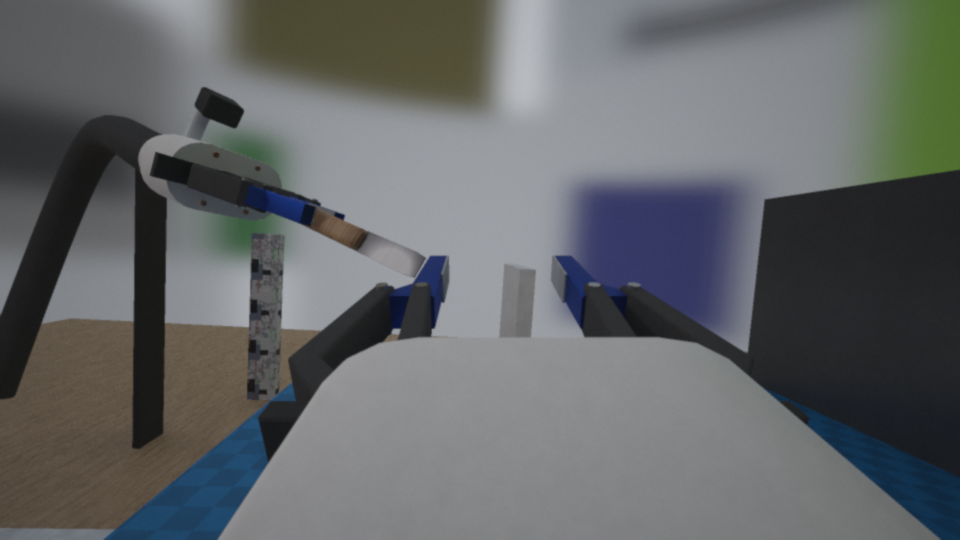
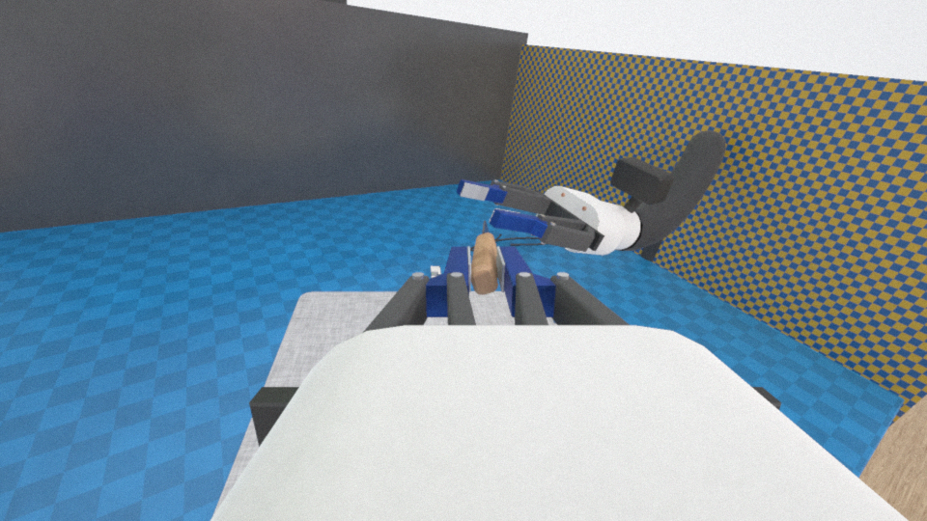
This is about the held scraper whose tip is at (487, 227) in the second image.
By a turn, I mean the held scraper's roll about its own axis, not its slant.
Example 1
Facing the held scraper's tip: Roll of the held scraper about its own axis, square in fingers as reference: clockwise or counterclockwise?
Clockwise

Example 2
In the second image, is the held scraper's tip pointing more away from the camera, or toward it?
Away

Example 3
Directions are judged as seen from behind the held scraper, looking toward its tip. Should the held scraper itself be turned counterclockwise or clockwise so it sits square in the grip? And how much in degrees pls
18° clockwise

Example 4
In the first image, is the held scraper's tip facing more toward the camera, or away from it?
Toward

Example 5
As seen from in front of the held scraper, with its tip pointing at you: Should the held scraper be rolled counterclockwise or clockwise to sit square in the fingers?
Counterclockwise
